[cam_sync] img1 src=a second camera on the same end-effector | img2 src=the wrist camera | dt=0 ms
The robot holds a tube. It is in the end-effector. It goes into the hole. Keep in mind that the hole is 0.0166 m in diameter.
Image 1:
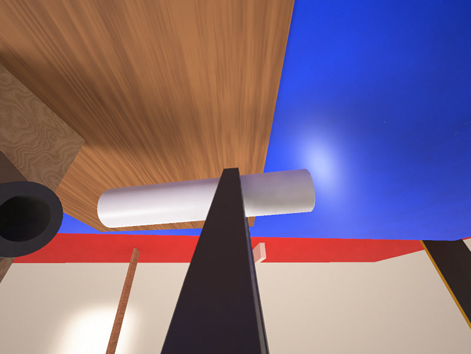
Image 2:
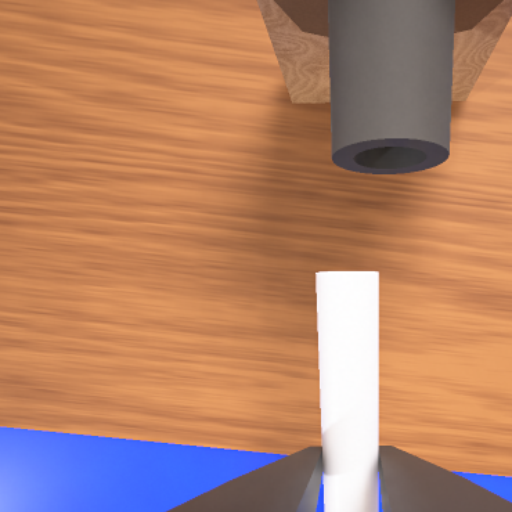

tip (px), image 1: [113, 207]
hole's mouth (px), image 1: [25, 217]
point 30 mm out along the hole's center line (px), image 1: [102, 210]
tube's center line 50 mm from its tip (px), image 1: [232, 196]
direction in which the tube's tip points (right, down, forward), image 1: [-0.99, 0.10, 0.09]
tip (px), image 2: [347, 272]
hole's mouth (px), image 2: [390, 158]
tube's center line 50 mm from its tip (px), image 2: [350, 456]
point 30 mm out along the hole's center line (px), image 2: [389, 295]
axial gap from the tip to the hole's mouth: 24.3 mm
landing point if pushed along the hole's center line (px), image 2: [345, 167]
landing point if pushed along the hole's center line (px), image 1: [60, 212]
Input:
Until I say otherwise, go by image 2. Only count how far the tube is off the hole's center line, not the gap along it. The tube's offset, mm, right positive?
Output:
-10.5 mm
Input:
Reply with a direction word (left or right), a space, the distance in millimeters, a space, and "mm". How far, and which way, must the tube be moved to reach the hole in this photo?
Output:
right 10.5 mm
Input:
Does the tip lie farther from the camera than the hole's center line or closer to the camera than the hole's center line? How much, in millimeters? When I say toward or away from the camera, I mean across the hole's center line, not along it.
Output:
farther, 6.2 mm
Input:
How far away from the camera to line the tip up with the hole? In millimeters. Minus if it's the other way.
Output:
-6.2
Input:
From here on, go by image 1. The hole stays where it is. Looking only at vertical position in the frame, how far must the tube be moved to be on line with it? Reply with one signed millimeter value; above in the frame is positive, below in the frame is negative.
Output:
-0.7 mm
